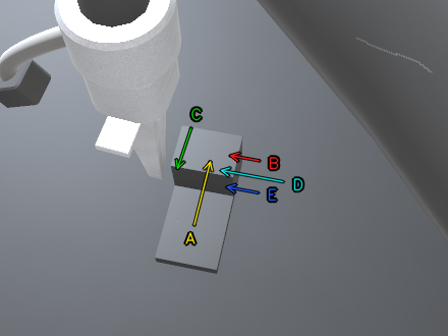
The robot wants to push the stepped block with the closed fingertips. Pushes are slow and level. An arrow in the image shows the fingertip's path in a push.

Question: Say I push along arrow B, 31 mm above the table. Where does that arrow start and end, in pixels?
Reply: From (259, 160) to (230, 155)

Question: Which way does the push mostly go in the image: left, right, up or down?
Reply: left

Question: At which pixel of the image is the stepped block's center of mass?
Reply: (204, 181)

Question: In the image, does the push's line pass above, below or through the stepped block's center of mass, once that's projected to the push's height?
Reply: Above it

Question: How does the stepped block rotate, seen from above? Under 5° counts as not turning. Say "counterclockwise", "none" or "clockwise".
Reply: counterclockwise
